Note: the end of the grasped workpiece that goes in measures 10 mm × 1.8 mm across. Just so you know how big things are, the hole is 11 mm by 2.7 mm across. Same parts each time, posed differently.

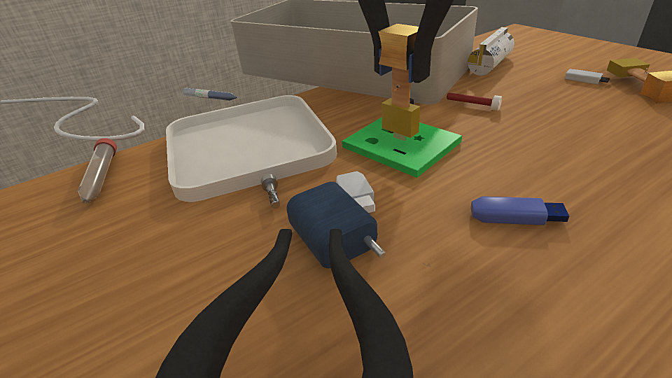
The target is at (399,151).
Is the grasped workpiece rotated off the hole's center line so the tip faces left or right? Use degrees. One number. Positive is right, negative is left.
0
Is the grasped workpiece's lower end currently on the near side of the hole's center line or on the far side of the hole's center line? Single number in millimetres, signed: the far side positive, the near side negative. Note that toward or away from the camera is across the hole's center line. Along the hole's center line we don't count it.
0.0
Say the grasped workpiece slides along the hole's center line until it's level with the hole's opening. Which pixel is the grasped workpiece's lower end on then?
(399,151)
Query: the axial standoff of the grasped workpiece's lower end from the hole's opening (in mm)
10.8

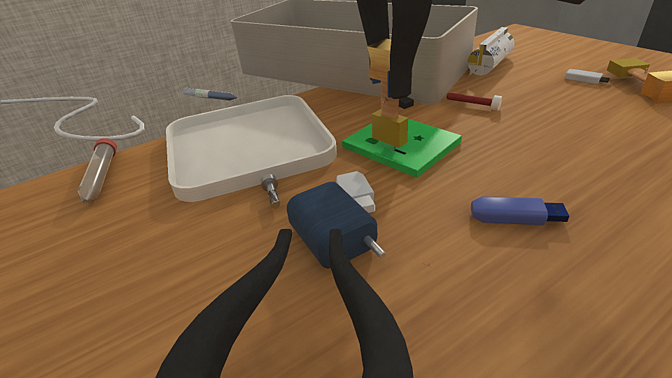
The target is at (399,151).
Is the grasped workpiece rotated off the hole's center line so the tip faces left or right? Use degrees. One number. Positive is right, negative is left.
0
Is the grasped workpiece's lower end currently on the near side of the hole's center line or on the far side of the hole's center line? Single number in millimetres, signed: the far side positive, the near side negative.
+3.1
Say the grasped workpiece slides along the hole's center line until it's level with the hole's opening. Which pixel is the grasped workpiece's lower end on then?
(389,149)
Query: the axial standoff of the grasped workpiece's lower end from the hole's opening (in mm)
1.0

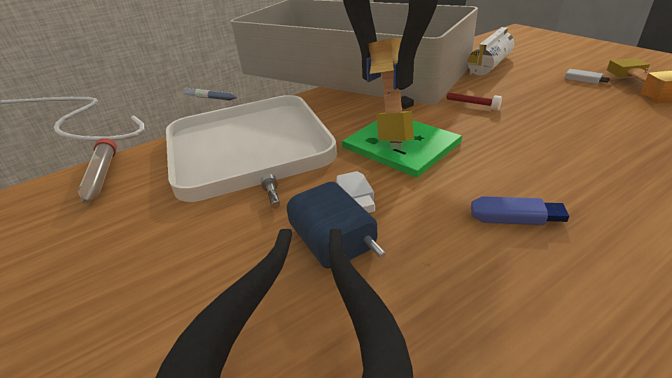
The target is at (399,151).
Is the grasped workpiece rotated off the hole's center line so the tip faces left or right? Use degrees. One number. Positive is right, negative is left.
+6
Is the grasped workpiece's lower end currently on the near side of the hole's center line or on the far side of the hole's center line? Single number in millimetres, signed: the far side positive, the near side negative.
+1.1
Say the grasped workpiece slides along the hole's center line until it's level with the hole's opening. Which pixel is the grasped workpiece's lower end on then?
(396,150)
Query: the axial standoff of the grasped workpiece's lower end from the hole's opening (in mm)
1.7

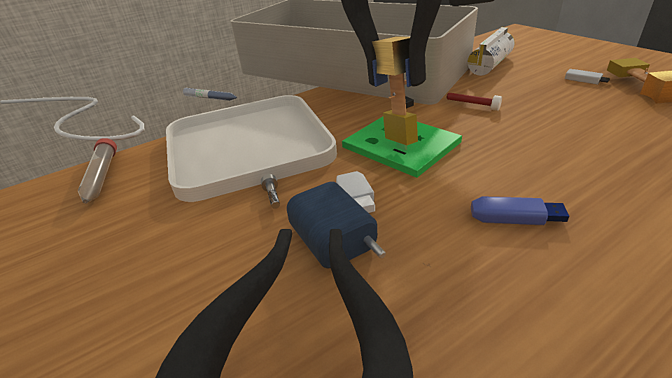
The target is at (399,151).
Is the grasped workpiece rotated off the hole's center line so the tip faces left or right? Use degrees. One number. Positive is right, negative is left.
+5
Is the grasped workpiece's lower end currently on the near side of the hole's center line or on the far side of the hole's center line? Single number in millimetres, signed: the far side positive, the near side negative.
-2.3
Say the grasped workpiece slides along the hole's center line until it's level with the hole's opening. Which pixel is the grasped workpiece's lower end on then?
(401,153)
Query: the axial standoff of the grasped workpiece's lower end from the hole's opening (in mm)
3.6

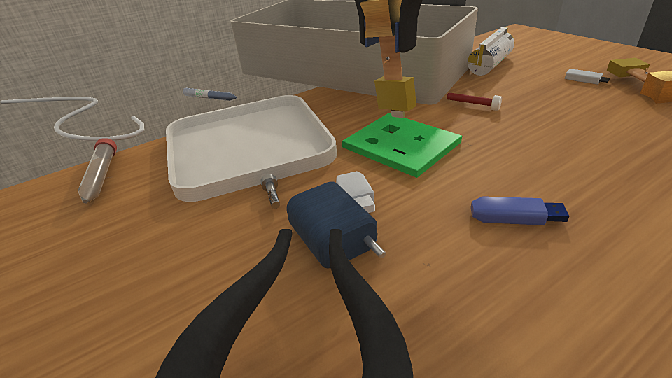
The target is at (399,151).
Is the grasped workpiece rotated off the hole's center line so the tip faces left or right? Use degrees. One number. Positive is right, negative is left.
+8
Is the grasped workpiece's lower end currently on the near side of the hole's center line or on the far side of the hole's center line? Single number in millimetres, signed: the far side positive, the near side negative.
-1.5
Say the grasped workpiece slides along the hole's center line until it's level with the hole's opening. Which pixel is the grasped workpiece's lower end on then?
(397,152)
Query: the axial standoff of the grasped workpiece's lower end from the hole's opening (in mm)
29.0

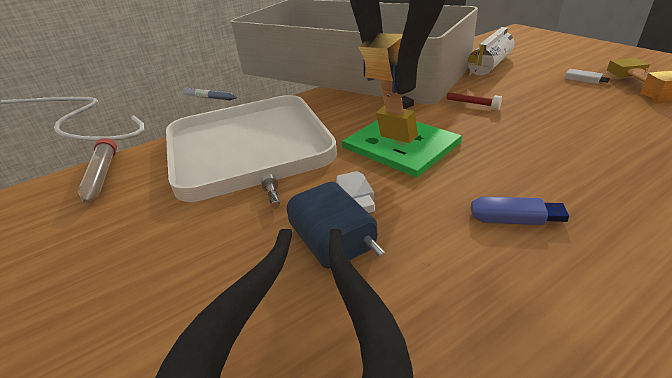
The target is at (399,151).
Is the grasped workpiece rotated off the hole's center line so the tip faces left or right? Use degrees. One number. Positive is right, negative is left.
+9
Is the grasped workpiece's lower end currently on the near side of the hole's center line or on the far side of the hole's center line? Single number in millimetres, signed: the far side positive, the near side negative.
-5.0
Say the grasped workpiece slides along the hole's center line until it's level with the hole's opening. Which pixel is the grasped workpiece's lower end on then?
(400,155)
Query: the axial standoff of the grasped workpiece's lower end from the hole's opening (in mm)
9.4

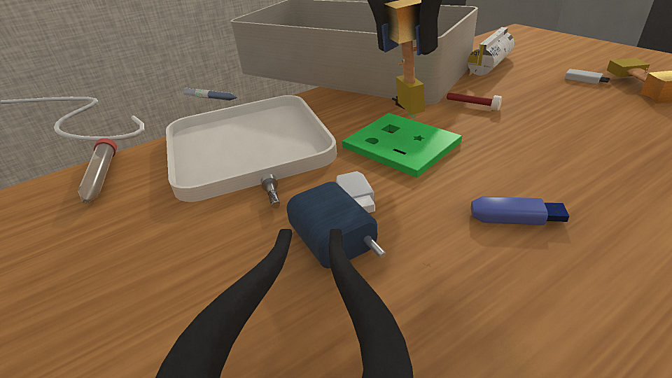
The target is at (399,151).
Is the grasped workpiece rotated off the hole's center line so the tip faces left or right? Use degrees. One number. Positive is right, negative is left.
+5
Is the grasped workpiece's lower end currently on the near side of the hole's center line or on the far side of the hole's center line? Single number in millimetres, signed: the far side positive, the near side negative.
+10.5
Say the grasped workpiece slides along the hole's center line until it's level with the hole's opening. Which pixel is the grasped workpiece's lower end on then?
(410,144)
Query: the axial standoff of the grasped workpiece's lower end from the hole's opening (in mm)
23.8

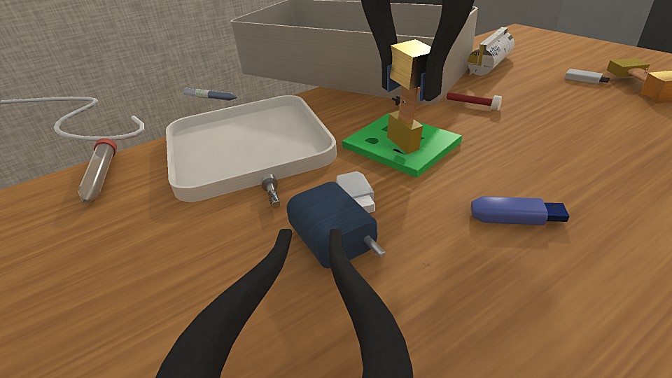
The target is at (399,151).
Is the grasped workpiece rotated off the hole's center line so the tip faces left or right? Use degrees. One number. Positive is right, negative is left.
-5
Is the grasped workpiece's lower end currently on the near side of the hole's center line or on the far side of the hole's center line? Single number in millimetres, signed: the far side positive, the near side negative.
-3.6
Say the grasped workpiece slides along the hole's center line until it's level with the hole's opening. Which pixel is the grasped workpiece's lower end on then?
(401,154)
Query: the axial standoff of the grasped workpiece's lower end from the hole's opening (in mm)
2.3
